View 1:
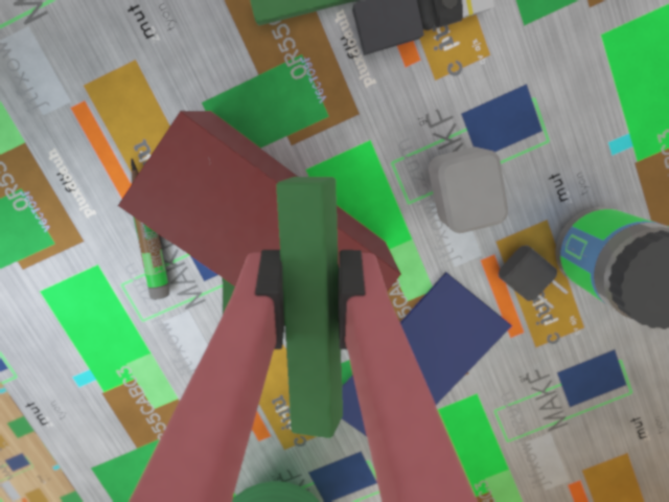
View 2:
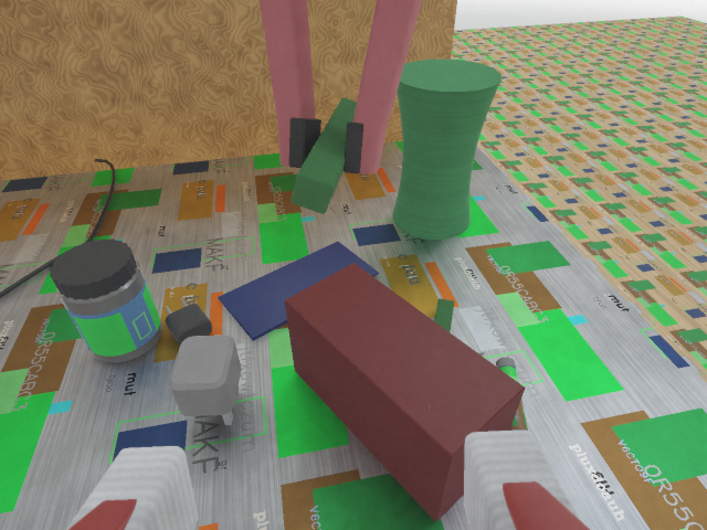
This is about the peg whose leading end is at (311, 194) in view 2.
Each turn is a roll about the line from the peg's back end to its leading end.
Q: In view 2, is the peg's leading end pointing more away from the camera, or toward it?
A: Toward
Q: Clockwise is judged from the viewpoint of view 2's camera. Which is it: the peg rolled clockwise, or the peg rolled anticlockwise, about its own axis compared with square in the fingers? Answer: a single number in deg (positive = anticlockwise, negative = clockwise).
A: -17
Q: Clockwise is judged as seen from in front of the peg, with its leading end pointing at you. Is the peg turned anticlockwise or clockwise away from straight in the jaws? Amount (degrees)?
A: 17° clockwise
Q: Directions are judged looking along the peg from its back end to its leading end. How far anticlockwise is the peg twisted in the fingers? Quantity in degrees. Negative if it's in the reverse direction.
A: +17
